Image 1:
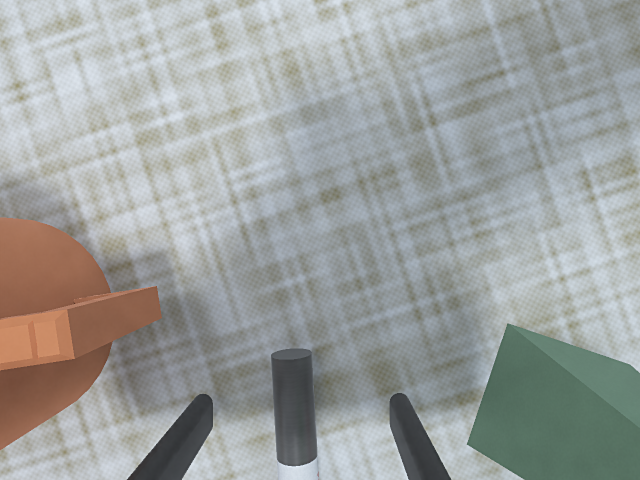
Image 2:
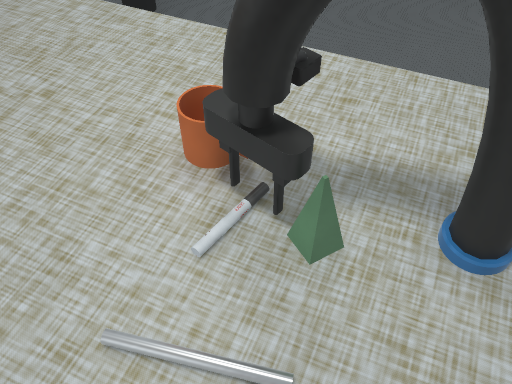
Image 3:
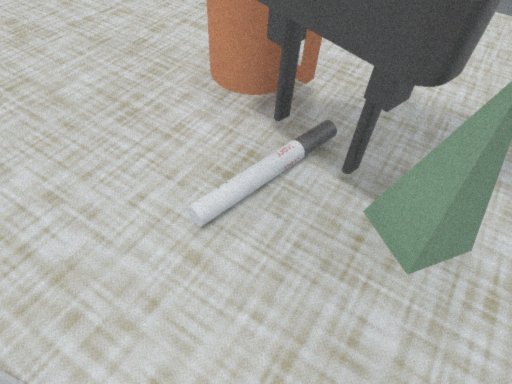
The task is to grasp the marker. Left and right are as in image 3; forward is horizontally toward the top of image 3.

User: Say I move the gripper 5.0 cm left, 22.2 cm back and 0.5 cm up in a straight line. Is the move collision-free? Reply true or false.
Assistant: false
